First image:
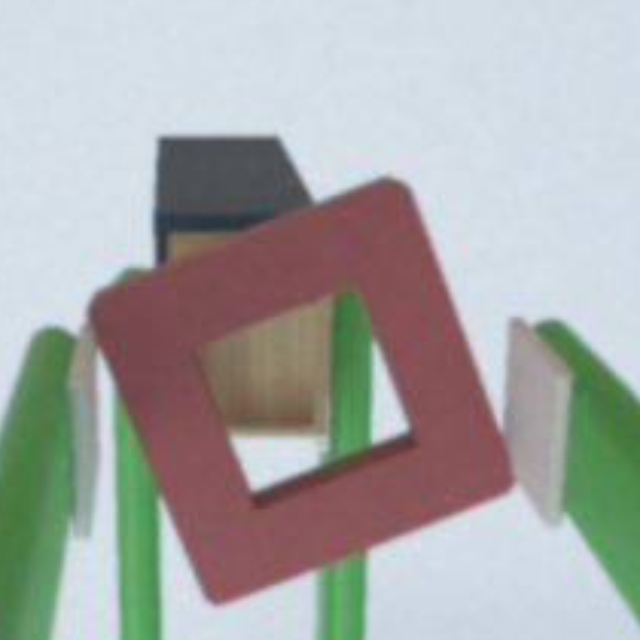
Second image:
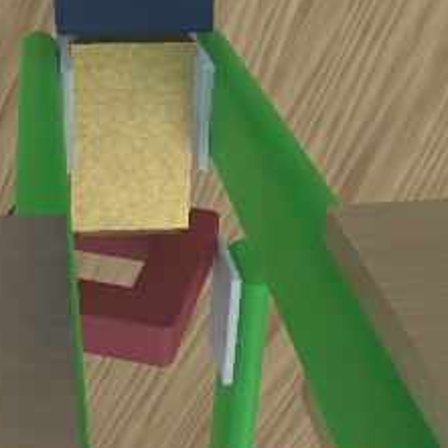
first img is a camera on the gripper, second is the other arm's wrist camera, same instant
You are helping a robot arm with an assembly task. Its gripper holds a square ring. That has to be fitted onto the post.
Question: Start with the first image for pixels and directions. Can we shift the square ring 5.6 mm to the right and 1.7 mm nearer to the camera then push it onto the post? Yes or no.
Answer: No. That move goes the wrong way. Tilt the square ring's tail end 6.0° further from the camera, pivoting on its leading end. Turn it 21.2° clockwise, as seen from its tail end. Move the square ring 5.6 mm to the left and 1.7 mm nearer to the camera. Then push it straight on.
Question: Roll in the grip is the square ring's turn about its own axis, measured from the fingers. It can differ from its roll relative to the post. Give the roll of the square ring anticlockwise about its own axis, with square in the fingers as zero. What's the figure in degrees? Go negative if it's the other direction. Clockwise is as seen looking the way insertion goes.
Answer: 21.2
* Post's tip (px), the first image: [250, 367]
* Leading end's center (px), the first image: [300, 384]
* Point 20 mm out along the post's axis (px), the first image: [260, 419]
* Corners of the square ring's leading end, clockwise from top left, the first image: [85, 293], [395, 170], [506, 470], [208, 587]
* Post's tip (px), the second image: [124, 215]
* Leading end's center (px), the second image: [93, 247]
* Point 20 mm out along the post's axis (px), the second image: [122, 308]
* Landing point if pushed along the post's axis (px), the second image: [93, 217]
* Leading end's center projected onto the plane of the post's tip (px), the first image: [296, 369]
